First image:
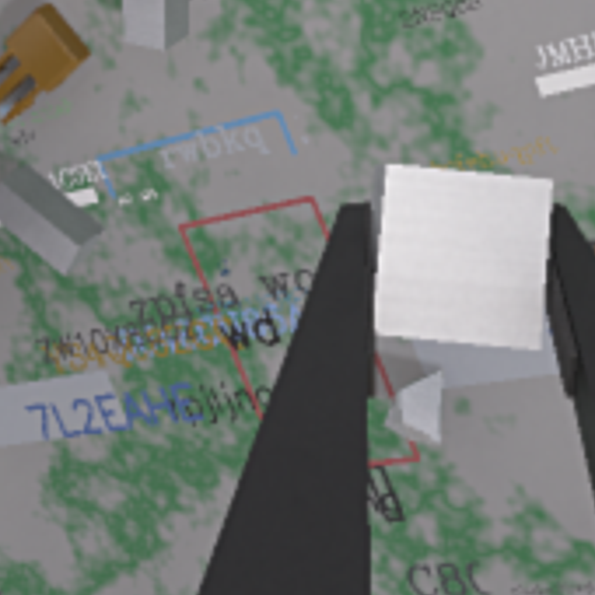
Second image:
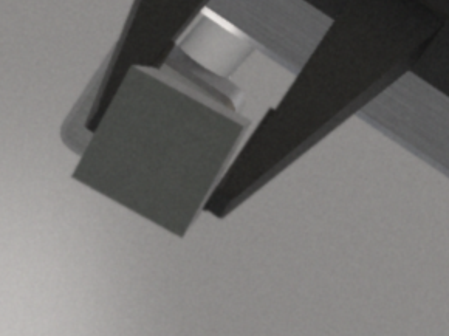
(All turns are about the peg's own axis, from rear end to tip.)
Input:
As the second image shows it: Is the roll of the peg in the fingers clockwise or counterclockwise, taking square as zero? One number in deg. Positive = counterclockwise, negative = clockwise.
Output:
5
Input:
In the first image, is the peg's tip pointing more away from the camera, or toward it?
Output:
away
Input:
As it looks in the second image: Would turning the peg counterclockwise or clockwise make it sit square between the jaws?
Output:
clockwise
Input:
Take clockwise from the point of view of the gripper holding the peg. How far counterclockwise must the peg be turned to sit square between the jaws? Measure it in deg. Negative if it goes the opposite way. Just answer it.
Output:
5
